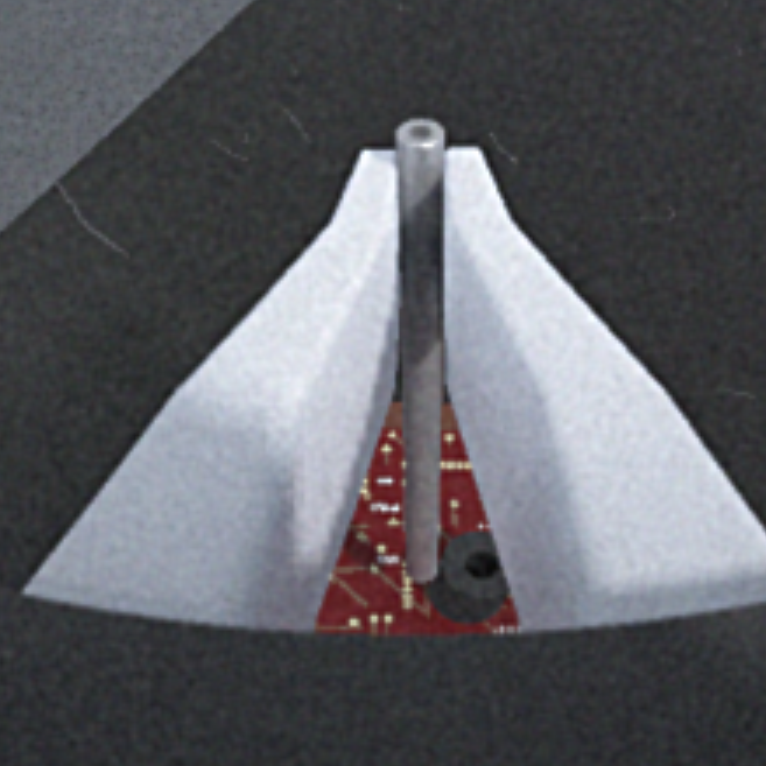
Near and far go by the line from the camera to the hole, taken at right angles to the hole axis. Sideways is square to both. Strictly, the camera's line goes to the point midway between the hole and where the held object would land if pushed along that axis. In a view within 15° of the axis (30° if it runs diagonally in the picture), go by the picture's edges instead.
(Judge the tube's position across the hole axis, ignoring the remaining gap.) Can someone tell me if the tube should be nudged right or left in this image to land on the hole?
It should be nudged right.

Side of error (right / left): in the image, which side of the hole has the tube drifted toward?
Left

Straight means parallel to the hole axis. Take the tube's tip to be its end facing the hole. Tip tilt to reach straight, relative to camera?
3° away from the camera.

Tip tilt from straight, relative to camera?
3° toward the camera.

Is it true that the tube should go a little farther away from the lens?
Yes

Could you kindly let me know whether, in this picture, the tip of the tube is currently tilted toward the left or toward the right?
The tip is tilted toward the right.
